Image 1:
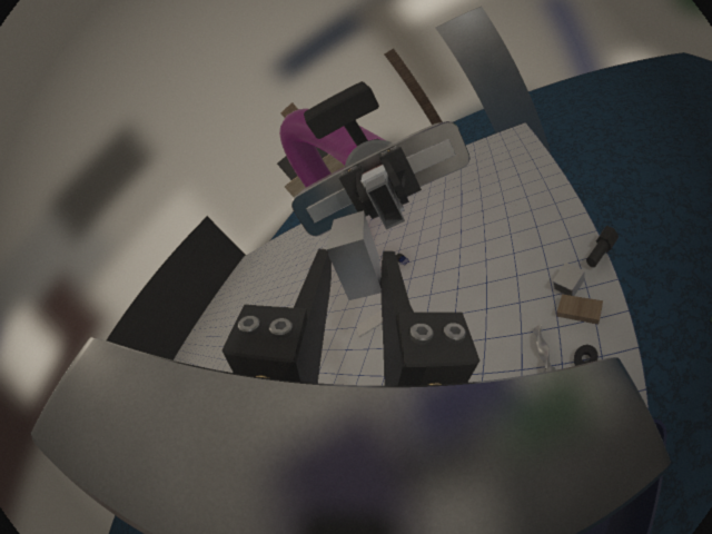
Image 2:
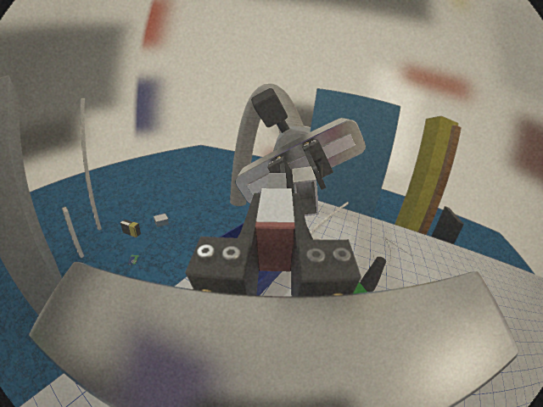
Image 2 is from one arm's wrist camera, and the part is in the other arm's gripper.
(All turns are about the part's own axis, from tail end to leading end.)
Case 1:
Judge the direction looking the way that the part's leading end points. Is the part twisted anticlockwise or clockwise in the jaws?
Anticlockwise
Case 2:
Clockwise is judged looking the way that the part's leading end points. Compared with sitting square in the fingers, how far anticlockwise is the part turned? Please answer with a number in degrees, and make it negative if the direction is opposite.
20
